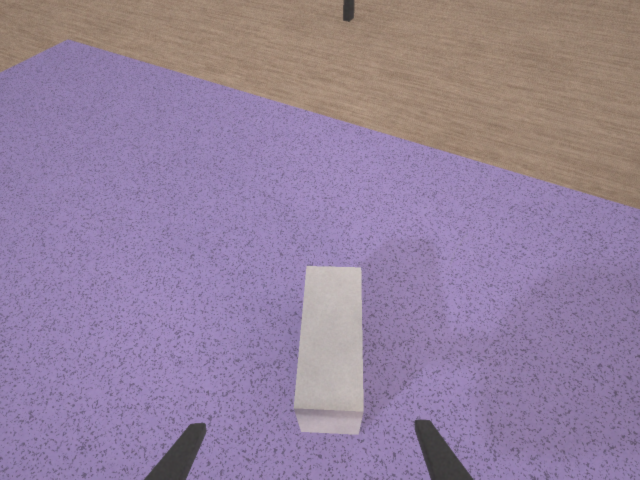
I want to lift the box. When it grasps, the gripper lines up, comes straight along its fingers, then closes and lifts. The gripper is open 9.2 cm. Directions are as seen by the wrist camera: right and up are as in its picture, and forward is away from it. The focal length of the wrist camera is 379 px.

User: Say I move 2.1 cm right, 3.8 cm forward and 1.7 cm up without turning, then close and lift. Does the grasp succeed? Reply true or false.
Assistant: true

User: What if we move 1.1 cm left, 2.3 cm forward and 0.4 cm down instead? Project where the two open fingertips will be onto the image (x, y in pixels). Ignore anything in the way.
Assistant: [197, 413] and [379, 410]

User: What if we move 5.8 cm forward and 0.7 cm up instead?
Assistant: [235, 366] and [389, 364]
